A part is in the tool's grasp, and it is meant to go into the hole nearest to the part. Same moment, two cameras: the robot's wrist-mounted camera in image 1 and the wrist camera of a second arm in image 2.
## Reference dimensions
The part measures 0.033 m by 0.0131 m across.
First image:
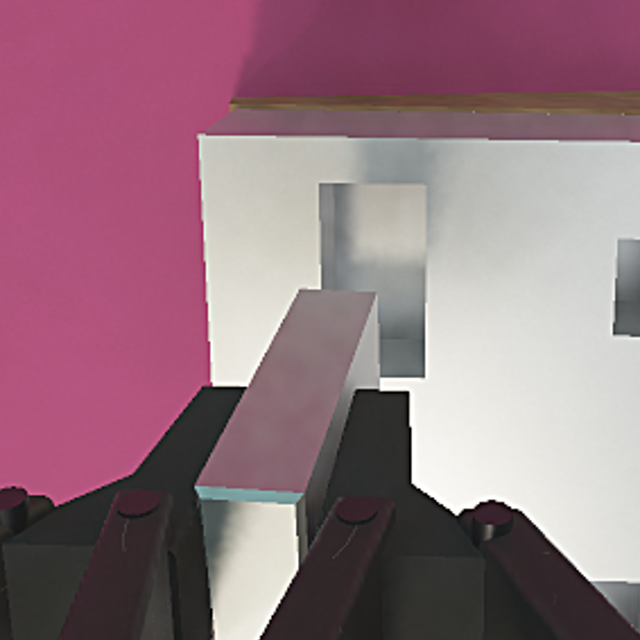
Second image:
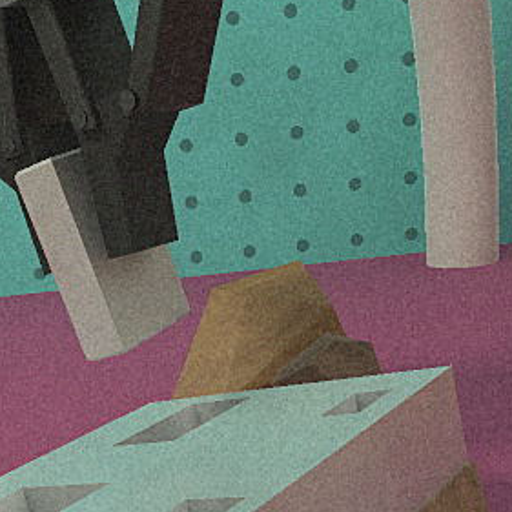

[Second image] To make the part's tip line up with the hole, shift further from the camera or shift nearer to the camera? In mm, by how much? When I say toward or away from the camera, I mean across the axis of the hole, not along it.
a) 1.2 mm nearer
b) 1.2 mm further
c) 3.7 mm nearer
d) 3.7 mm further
d

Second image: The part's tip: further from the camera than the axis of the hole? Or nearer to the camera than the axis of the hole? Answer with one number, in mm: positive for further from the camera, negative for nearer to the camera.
-3.7

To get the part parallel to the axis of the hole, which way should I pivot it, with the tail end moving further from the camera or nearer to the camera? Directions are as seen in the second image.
Further

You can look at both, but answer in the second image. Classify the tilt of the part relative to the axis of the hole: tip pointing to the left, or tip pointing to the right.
Right

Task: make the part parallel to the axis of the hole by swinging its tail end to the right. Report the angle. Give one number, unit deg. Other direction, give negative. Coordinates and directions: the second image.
6
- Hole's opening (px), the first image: (373, 283)
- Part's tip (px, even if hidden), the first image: (343, 373)
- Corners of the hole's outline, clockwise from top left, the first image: (318, 183), (425, 184), (425, 378), (323, 375)
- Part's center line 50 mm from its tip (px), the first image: (257, 603)
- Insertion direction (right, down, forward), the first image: [0.03, -0.23, 0.97]
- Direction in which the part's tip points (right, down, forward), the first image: [0.09, -0.33, 0.94]
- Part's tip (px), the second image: (141, 337)
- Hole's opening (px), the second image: (183, 421)
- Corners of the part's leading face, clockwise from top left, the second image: (92, 361), (156, 322), (187, 314), (124, 353)
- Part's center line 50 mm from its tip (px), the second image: (72, 154)
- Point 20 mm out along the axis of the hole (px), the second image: (166, 351)
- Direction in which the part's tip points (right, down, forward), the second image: [0.35, 0.89, 0.28]
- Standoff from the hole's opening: 25.9 mm
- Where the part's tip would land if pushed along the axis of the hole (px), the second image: (164, 428)
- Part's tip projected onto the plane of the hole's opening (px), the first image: (362, 312)
